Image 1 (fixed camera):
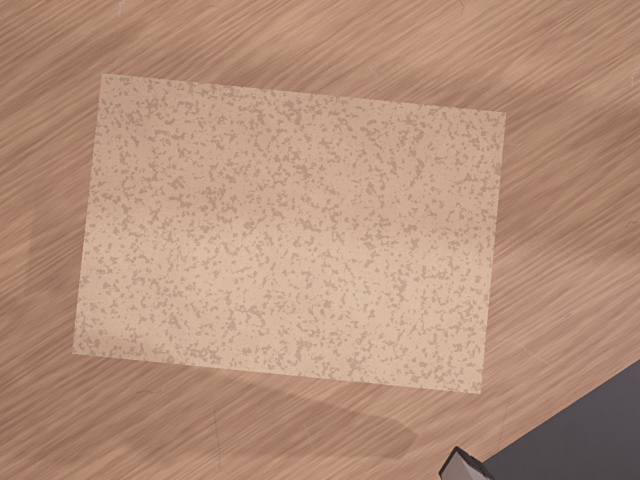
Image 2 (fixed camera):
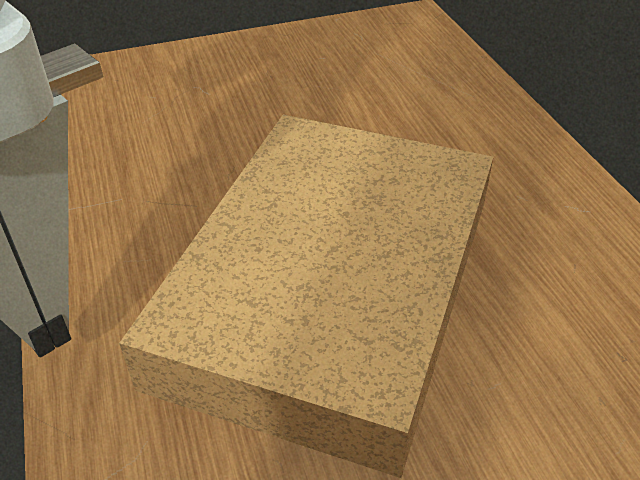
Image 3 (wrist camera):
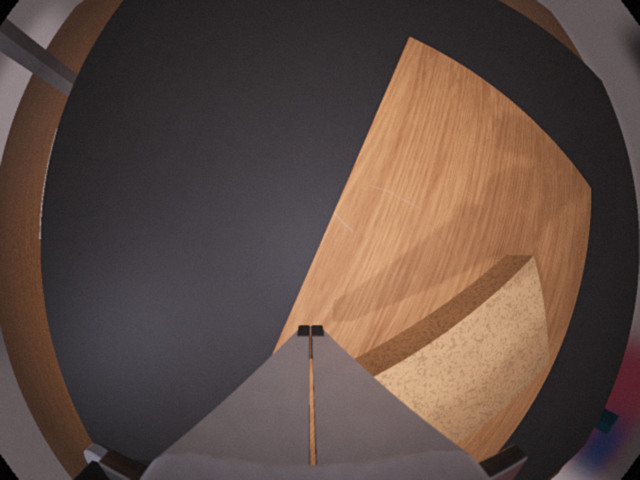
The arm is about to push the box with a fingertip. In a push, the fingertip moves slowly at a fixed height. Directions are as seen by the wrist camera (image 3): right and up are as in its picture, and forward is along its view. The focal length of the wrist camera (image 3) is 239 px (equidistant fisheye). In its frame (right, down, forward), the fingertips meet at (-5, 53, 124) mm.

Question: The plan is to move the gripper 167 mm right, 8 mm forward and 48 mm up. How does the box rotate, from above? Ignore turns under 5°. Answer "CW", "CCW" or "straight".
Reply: straight

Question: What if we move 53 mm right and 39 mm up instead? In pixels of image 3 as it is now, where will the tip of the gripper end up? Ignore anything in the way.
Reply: (408, 265)

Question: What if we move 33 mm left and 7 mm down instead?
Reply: (252, 344)

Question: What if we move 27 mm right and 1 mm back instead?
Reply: (359, 336)

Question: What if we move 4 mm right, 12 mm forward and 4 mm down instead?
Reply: (318, 333)

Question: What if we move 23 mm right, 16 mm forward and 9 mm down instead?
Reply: (349, 339)
